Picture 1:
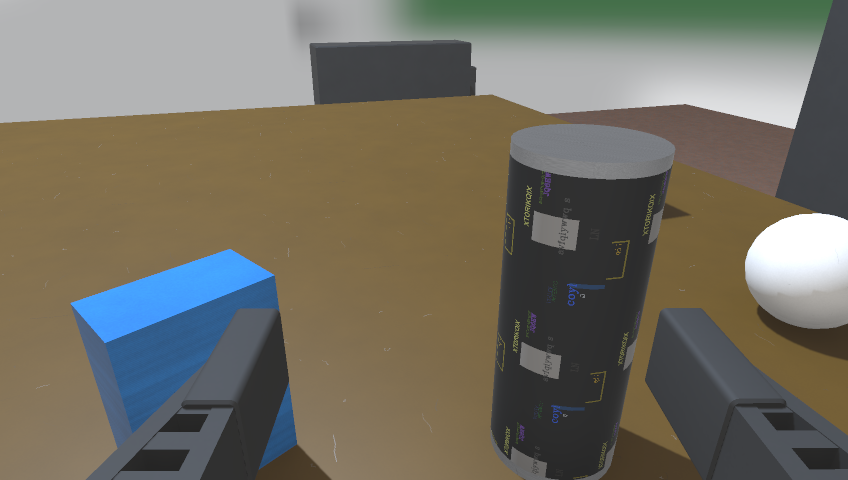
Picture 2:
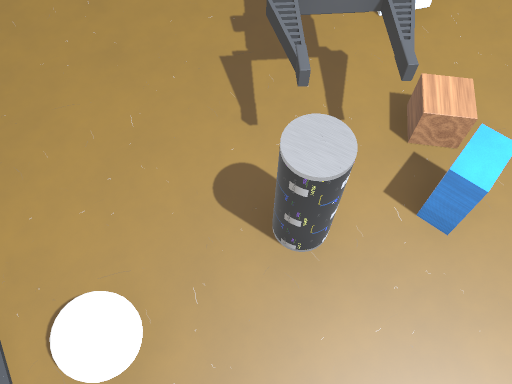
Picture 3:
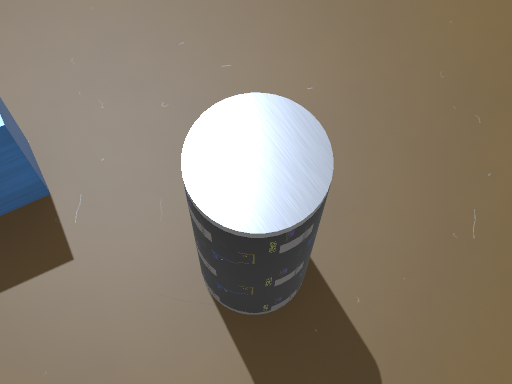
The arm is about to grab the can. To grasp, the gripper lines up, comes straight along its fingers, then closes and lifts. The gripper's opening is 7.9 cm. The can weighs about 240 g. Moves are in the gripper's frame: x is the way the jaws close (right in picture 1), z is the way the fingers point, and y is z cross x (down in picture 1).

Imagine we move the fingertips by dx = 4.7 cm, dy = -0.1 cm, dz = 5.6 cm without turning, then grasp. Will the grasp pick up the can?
No
